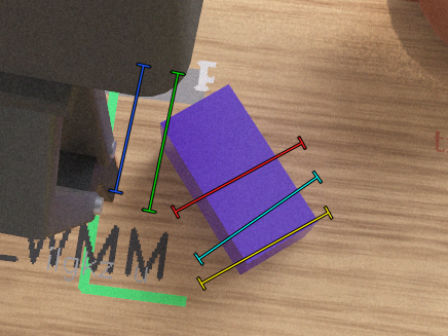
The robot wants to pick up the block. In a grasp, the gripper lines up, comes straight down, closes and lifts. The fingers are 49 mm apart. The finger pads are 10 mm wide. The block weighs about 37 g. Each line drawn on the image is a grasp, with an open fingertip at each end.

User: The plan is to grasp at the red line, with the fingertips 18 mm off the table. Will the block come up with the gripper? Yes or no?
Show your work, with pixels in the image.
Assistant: Open fingertips: (175, 211) and (302, 142)
Way in: clear.
The fingers overlap it by 10 mm from their tips.
Width at the pads: 25 mm
Once gripped, the pads press on it head-on.
Weight: about 37 g
Center of mass: (234, 182), 1 mm horizontally from the middle of where it's gripped
The pads can hold that.
Answer: Yes
